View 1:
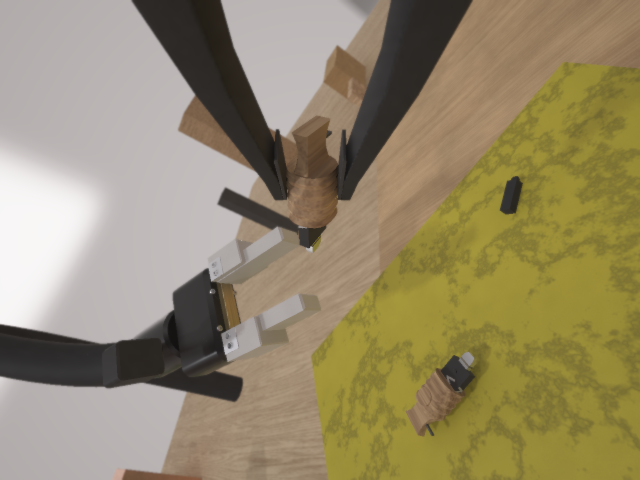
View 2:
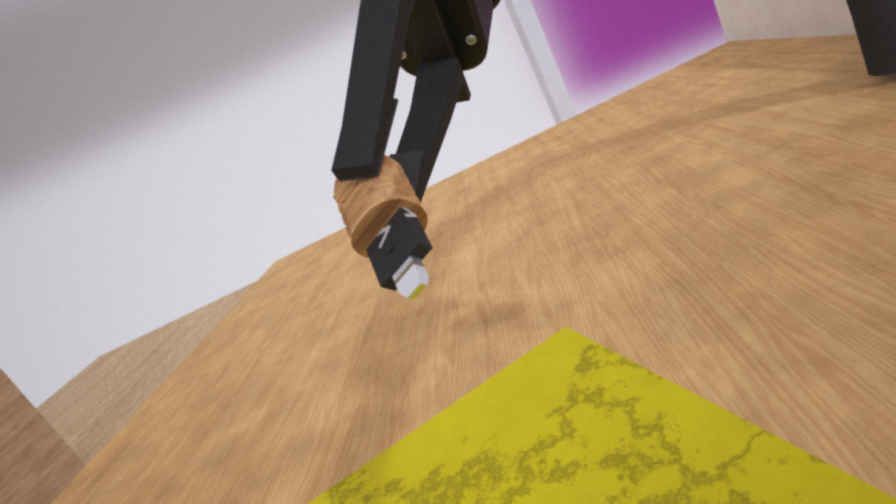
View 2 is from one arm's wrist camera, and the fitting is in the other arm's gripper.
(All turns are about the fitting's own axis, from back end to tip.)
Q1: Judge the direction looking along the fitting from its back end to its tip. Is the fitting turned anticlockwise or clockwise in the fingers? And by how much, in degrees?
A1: Clockwise, 29°
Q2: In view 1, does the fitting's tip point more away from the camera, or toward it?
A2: Away
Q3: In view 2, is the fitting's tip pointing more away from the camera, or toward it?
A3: Toward
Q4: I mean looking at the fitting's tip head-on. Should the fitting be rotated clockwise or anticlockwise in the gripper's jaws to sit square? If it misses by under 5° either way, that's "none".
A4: Clockwise
